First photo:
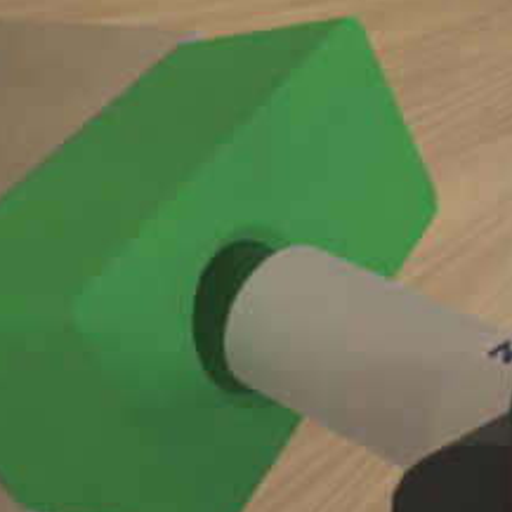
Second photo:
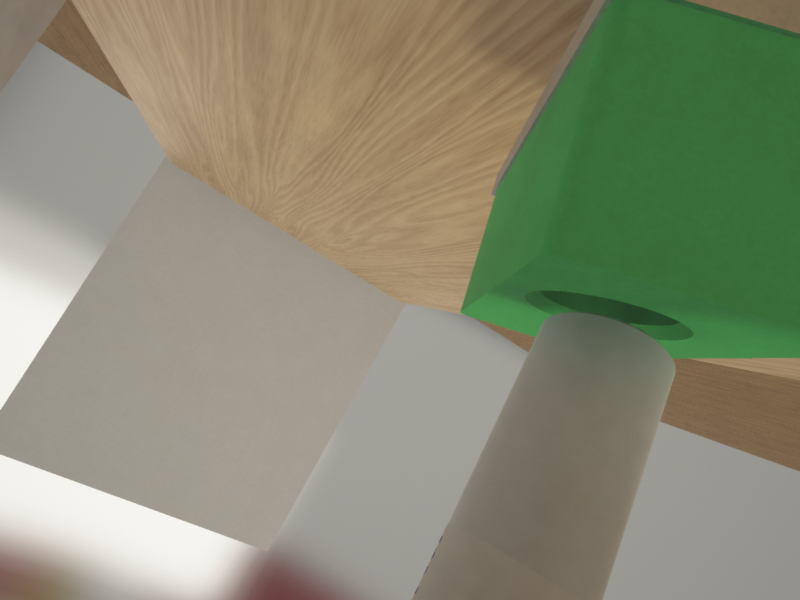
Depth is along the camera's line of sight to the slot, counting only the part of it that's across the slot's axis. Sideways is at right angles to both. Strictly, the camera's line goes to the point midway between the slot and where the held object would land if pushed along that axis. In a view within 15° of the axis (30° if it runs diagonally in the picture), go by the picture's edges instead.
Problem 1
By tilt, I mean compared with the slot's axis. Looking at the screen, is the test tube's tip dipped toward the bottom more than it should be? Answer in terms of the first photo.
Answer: No

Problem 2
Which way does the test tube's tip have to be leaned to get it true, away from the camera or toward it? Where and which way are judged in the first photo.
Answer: Toward

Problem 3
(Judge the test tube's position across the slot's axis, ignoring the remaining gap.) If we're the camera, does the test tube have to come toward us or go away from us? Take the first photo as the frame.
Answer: away from us

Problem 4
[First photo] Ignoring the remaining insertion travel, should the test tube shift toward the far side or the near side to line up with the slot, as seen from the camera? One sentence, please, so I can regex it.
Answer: It should shift toward the far side.

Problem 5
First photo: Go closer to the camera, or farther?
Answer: Farther.
